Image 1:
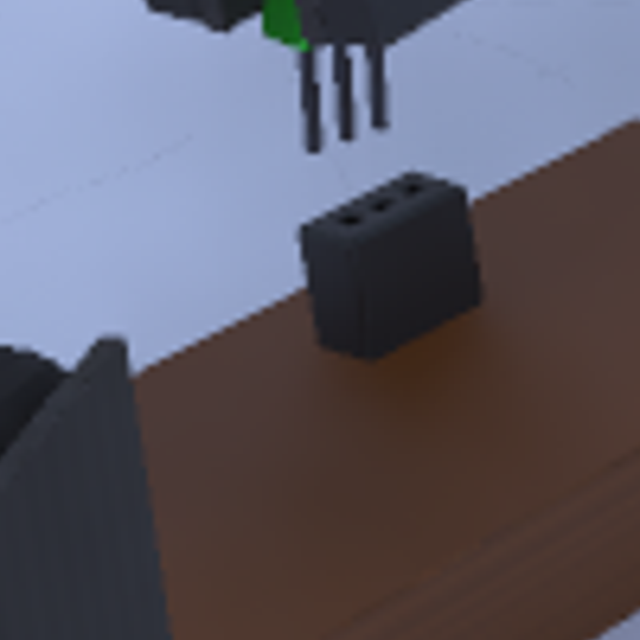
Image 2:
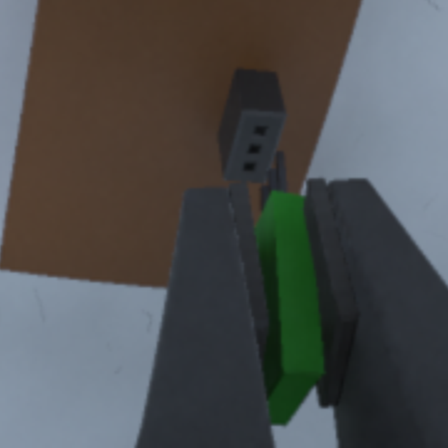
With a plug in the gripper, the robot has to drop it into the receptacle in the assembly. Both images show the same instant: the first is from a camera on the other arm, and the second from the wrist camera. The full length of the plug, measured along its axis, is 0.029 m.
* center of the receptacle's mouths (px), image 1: [381, 203]
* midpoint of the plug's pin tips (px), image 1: [347, 139]
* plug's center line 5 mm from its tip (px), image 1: [341, 64]
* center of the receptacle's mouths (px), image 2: [255, 149]
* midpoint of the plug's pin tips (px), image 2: [271, 170]
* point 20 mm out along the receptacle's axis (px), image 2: [277, 279]
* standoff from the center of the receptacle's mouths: 0.004 m
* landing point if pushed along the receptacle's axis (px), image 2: [266, 144]
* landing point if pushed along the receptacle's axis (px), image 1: [359, 205]
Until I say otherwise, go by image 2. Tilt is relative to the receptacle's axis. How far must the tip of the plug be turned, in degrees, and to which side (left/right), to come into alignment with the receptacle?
4 degrees, left
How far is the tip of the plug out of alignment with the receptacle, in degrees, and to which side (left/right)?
4 degrees, right
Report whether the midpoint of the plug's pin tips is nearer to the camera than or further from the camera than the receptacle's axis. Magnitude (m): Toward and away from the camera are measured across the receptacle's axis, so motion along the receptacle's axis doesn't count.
0.000 m
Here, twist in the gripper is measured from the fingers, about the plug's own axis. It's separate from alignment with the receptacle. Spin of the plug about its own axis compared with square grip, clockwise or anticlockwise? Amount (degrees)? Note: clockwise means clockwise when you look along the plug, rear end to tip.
clockwise, 14°
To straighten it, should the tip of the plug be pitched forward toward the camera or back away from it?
The tip should be pitched back away from the camera.
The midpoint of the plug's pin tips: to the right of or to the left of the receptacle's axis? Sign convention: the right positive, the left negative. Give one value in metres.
0.001
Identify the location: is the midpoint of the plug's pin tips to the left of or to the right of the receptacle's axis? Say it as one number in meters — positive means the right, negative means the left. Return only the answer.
0.001
